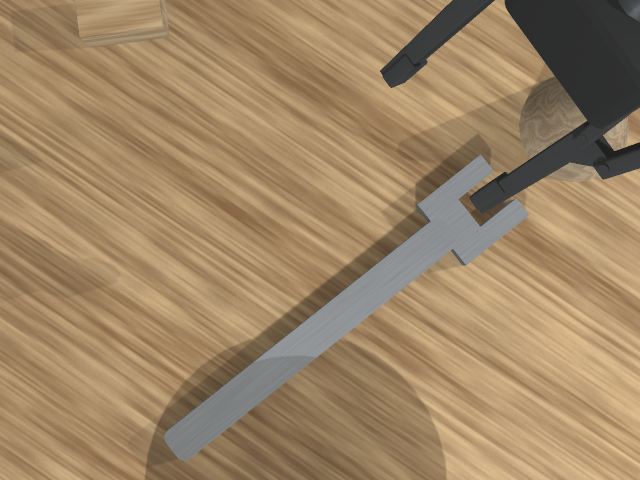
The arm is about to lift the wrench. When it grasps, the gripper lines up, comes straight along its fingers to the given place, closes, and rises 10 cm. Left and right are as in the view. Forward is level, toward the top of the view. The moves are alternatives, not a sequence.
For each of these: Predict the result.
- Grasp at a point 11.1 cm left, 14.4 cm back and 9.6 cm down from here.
It swings in the fingers, since they grip too far from its center of mass.
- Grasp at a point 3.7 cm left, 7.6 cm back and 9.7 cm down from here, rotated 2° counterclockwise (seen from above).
It's held firmly, and lifts cleanly.
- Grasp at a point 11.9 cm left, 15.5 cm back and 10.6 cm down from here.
A finger hits the table on the way in.
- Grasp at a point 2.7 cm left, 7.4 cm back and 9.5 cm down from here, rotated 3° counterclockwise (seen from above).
It's held firmly, and lifts cleanly.
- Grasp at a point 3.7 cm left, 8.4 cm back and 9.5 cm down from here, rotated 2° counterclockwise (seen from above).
It's held firmly, and lifts cleanly.
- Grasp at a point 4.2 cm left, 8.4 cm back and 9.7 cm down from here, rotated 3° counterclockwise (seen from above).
It's held firmly, and lifts cleanly.
